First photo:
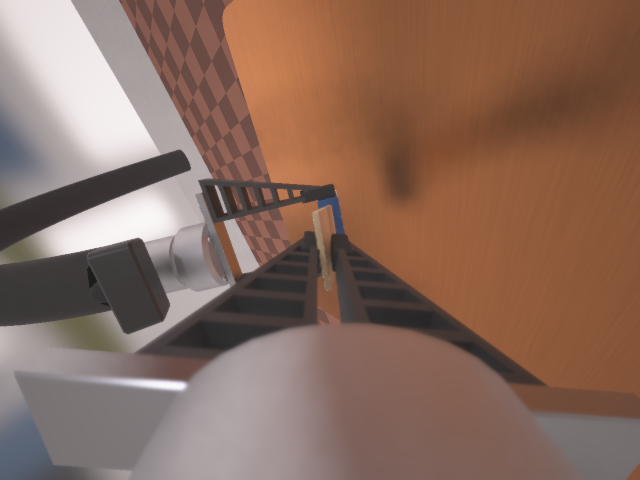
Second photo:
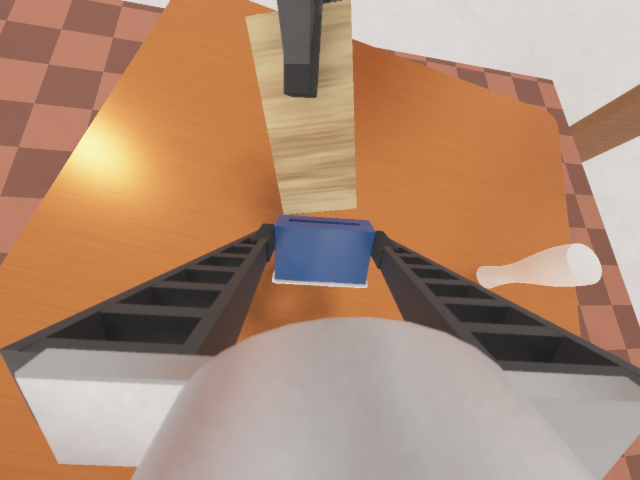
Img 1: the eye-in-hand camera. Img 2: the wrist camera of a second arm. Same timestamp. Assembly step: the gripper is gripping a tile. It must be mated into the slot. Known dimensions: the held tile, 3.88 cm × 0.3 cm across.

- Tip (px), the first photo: (333, 229)
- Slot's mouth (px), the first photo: (333, 230)
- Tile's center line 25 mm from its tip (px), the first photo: (331, 233)
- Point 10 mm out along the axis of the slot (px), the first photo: (334, 234)
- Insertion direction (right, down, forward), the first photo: [0.02, -0.33, 0.94]
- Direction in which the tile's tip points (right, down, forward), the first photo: [0.15, -0.18, 0.97]
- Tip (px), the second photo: (319, 210)
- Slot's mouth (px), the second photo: (324, 222)
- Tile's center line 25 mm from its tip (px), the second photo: (314, 163)
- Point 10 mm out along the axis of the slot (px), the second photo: (326, 204)
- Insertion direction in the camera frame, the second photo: [-0.07, 0.90, 0.42]
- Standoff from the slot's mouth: 6 mm
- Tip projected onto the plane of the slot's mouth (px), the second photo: (318, 222)
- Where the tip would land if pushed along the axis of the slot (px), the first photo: (333, 226)

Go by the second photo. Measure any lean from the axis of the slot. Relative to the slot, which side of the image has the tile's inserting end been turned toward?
Right

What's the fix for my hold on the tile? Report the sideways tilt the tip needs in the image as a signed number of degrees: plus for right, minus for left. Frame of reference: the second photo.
-9.9°

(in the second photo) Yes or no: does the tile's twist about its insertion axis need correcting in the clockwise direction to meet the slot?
No

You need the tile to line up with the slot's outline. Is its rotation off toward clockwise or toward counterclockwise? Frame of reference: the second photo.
It's off toward clockwise.

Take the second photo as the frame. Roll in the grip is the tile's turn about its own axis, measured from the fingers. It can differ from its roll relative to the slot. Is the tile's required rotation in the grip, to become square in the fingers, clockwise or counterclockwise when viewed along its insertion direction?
Clockwise

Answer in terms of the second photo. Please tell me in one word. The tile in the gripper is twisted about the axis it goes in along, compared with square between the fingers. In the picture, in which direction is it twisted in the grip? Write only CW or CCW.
CCW

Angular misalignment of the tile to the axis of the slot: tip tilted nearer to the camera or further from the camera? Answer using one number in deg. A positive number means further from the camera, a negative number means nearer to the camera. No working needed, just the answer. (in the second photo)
6.0
